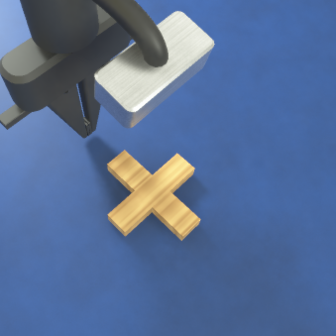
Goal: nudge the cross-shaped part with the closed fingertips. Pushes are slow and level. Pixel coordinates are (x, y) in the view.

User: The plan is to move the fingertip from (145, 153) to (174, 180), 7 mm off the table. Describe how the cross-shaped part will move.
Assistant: It slides, and turns clockwise by about 20° (seen from above).
